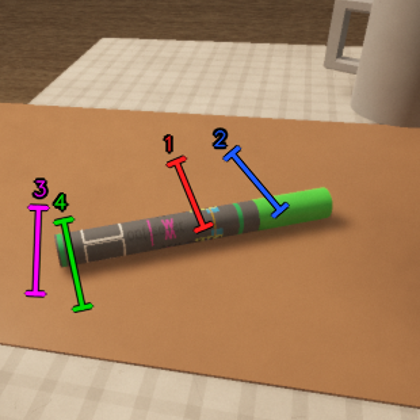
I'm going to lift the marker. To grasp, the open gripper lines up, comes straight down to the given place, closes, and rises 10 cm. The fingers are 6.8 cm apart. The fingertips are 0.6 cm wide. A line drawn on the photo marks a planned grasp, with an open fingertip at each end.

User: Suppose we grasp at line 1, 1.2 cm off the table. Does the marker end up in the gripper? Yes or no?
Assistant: No
